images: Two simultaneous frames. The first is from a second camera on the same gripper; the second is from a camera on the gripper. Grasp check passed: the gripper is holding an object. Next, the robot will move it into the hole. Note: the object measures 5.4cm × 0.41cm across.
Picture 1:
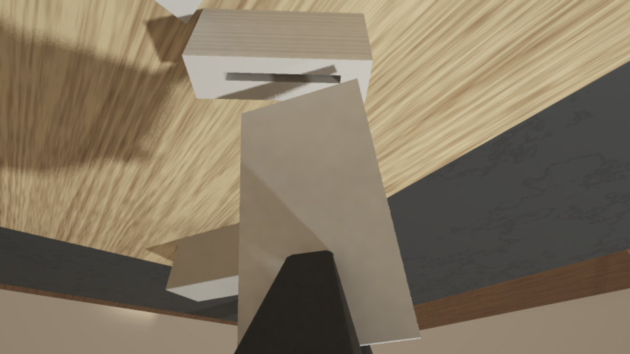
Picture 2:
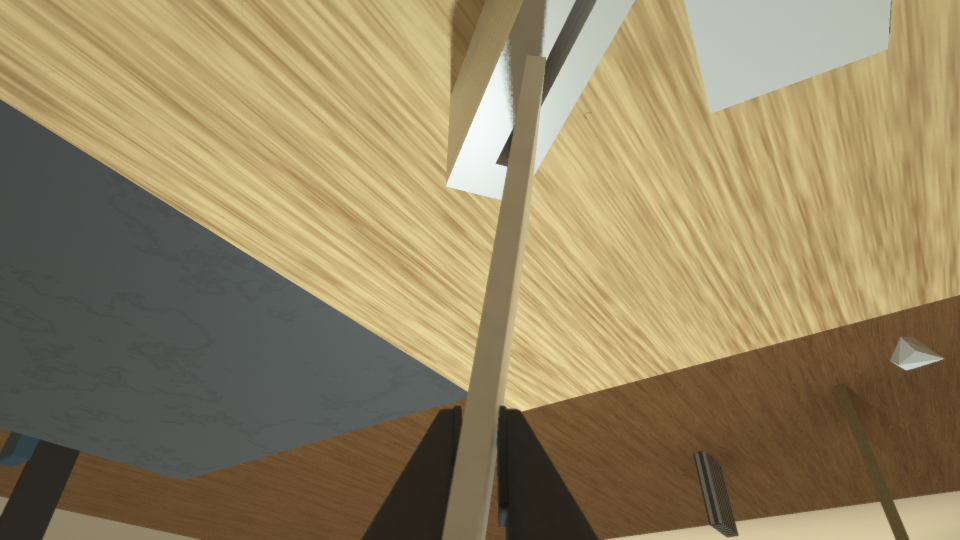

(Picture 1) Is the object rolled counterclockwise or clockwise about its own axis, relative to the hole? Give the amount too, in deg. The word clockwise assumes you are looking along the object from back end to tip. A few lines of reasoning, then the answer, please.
Across its tip, its midline runs from (243, 115) to (358, 81)
Matched to the hole, that would run from (236, 102) to (358, 96)
So it's rolled about 19° counterclockwise
Answer: 19° counterclockwise
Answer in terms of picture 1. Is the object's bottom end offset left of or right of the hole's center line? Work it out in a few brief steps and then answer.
Tip at (298, 99), hole at (282, 77)
Gap along the axis ≈ 14.2 mm
Pushed straight in, it lands at (299, 79)
Its miss has a component of 16.9 px right
Scale that way ≈ 2.14 px/mm
Offset = 16.9 / 2.14 = 7.9 mm
Answer: Right
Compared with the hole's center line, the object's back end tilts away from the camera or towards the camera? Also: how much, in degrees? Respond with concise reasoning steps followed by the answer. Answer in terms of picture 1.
Tip at (298, 99)
50 mm back along its center line: (309, 200)
If it were straight, that would be at (293, 192)
The difference has a component of 8.9 px away from the camera
At about 1.57 px/mm, that's 8.9 / 1.57 = 5.7 mm
Its back end leans asin(5.7 / 50) = 7° that way, so its tip points towards the camera
Answer: 7° away
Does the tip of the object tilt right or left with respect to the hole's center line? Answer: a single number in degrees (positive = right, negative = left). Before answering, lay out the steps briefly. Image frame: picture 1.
Tip at (298, 99)
50 mm back along its center line: (309, 200)
If it were straight, that would be at (293, 192)
The difference has a component of 16.9 px right
At about 2.81 px/mm, that's 16.9 / 2.81 = 6.0 mm
Its back end leans asin(6.0 / 50) = 7° that way, so its tip points left
Answer: -7
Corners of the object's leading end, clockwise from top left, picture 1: (241, 113), (357, 77), (359, 84), (245, 118)
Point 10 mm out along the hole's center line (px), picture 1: (281, 91)
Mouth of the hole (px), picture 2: (540, 90)
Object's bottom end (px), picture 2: (528, 148)
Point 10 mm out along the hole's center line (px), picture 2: (543, 115)
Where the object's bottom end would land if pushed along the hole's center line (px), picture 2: (525, 113)
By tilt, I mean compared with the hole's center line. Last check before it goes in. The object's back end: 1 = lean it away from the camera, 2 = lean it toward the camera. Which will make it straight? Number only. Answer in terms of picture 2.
2
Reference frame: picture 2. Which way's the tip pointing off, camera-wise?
Toward the camera.
